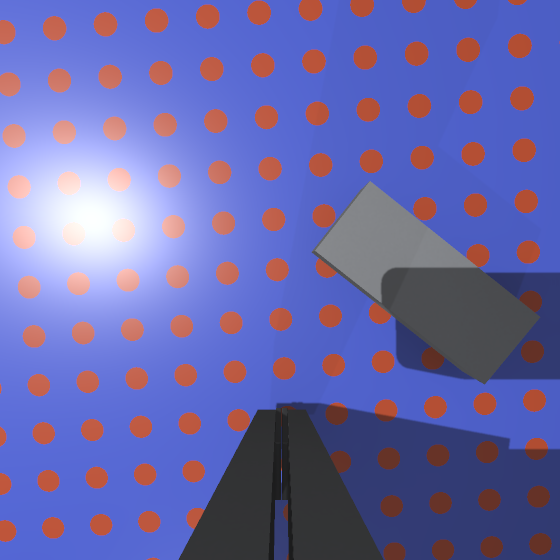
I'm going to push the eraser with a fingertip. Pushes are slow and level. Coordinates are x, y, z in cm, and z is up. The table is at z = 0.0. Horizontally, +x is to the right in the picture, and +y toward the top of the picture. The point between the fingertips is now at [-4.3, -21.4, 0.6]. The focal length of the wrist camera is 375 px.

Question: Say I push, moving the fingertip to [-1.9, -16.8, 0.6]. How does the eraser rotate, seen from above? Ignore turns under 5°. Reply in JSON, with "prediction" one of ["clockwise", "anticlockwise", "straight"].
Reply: {"prediction": "clockwise"}
